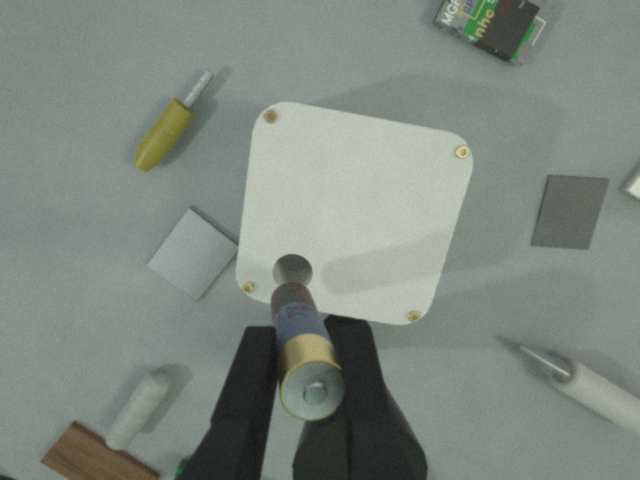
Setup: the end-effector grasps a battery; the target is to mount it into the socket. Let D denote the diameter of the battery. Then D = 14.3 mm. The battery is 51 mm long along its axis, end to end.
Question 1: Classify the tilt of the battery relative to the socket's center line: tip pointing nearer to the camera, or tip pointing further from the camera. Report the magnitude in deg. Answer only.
Further, 7.0°
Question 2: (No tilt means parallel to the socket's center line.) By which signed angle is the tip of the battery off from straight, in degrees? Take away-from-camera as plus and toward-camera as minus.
+7.0°
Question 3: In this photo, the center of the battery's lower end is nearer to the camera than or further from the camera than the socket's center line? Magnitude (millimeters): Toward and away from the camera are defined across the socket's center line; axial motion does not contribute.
Further, 5.0 mm
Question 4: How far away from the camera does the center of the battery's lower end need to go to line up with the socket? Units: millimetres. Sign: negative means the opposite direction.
-5.0
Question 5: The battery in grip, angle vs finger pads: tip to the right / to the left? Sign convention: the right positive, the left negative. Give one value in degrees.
-10.5
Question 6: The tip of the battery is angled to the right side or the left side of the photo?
It is angled to the left side.
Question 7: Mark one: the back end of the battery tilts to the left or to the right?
right
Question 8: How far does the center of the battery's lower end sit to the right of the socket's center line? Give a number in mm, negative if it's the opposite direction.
1.5
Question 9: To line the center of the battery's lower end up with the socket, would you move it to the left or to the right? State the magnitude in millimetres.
Left, 1.5 mm
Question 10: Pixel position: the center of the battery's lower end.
[291, 301]
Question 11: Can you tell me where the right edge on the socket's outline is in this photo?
[312, 276]
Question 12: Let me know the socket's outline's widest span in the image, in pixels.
40 px
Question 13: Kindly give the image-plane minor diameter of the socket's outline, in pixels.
37 px
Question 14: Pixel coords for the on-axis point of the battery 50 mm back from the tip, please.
[314, 391]
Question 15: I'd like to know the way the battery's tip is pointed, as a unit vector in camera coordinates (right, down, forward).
[-0.16, -0.21, 0.97]
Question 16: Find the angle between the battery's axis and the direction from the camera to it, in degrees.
22.3°
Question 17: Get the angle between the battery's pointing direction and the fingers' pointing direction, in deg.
11.5°
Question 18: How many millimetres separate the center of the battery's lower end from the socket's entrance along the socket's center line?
12.8 mm
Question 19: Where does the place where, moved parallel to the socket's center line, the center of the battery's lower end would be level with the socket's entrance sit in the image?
[294, 285]
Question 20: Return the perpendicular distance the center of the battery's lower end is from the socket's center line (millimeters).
5.2 mm
